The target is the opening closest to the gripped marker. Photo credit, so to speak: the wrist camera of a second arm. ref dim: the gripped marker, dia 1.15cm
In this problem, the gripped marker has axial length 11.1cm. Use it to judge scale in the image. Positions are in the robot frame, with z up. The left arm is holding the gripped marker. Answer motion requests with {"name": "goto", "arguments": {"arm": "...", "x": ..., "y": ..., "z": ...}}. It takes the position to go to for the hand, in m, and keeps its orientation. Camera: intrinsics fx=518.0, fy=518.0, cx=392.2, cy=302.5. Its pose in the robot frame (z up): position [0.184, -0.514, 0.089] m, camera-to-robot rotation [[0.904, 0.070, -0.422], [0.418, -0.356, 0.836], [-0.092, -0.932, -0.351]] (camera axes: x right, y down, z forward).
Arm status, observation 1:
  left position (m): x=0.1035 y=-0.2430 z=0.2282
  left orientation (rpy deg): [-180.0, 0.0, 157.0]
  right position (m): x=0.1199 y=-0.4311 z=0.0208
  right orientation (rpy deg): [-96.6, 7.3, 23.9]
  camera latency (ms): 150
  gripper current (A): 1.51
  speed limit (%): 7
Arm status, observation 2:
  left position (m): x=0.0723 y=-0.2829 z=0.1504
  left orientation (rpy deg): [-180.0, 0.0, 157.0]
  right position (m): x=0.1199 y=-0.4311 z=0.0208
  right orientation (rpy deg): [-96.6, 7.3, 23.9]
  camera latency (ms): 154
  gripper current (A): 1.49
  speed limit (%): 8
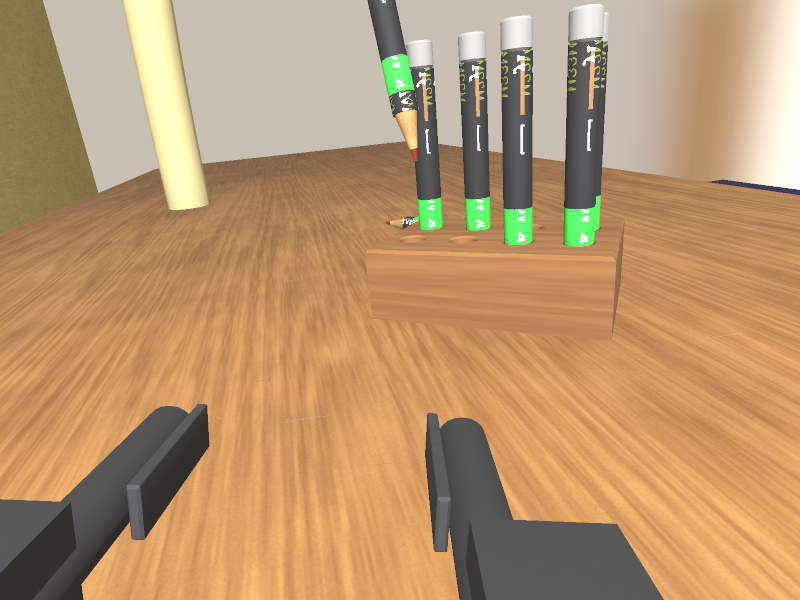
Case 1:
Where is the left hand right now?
x=0.0723 y=-0.2829 z=0.1504
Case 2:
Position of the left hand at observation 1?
x=0.1035 y=-0.2430 z=0.2282
